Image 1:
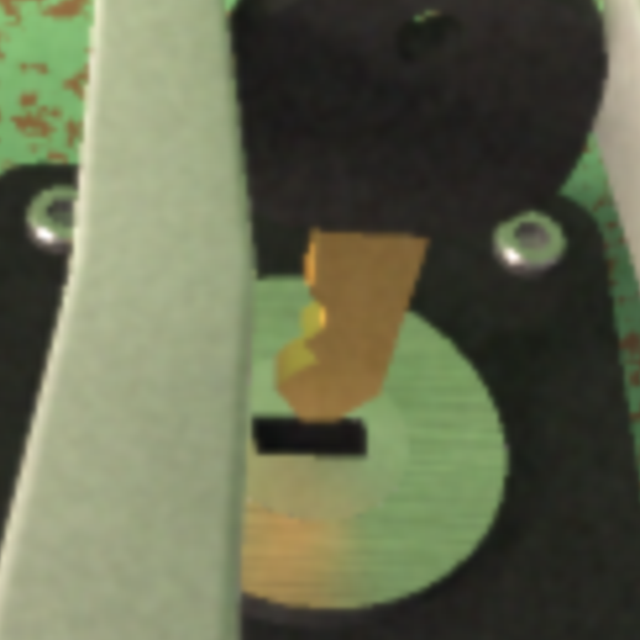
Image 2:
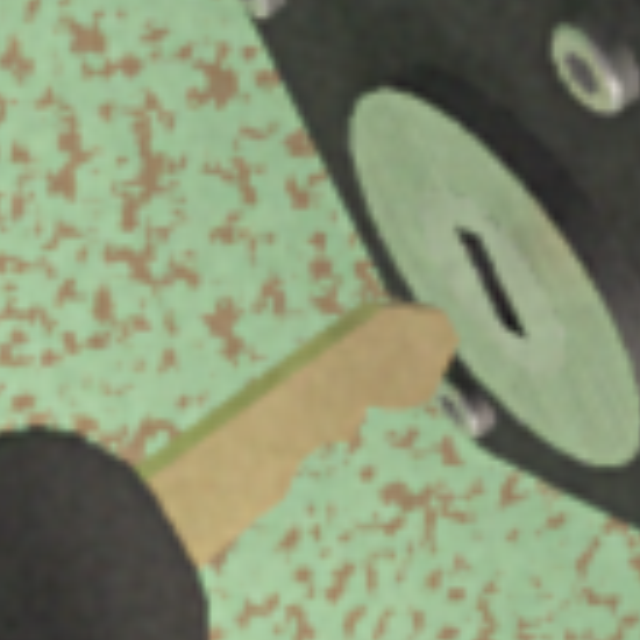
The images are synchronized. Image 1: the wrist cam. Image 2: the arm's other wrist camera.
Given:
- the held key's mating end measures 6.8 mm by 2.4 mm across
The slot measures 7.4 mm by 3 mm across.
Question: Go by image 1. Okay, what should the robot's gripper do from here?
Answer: It's lined up and straight, so push it straight in.
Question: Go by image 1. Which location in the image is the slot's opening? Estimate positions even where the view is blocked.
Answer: (309, 436)
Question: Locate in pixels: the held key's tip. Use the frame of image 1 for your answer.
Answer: (316, 404)
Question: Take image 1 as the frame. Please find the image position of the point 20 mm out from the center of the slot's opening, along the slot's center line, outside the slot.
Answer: (364, 241)
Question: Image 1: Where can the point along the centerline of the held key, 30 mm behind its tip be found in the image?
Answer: (406, 88)
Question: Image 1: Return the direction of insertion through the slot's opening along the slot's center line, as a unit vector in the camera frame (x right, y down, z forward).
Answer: [-0.10, 0.59, 0.80]
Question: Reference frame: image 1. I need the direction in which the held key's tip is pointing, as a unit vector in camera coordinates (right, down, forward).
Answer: [-0.10, 0.59, 0.80]
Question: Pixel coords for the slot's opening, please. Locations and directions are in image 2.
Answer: (491, 282)
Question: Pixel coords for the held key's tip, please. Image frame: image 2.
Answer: (441, 320)
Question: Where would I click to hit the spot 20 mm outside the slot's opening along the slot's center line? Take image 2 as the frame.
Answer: (203, 491)
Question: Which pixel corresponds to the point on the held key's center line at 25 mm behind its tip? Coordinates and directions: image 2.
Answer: (82, 581)
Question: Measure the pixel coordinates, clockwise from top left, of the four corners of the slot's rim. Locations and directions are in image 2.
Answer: (452, 223), (480, 233), (530, 340), (502, 328)
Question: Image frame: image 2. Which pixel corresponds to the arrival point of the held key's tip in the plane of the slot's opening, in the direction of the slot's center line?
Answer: (492, 283)
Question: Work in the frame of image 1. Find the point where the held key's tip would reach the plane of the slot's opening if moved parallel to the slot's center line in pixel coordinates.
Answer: (307, 436)
